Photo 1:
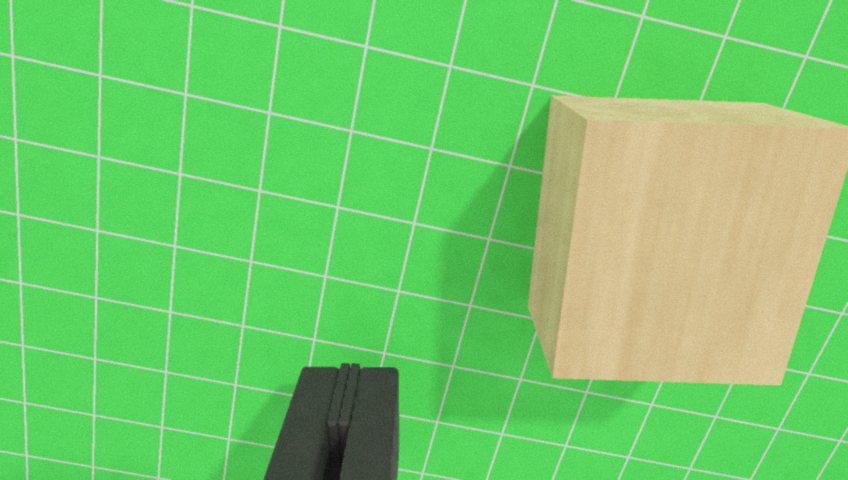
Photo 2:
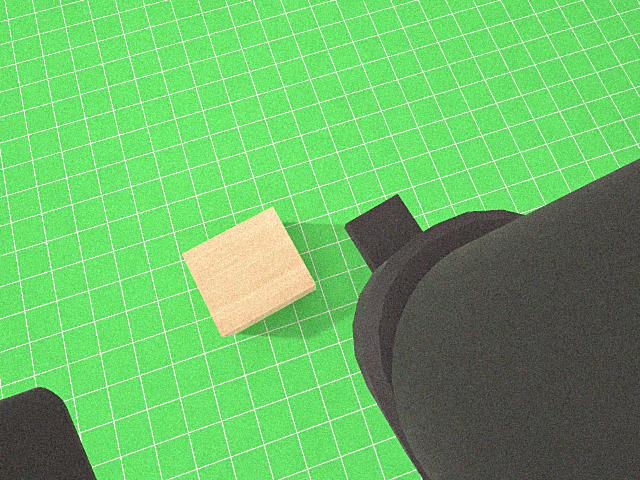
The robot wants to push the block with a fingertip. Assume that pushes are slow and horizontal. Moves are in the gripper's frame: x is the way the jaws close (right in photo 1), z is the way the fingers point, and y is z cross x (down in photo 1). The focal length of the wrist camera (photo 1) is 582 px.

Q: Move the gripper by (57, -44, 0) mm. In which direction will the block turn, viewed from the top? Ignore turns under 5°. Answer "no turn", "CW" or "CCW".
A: no turn
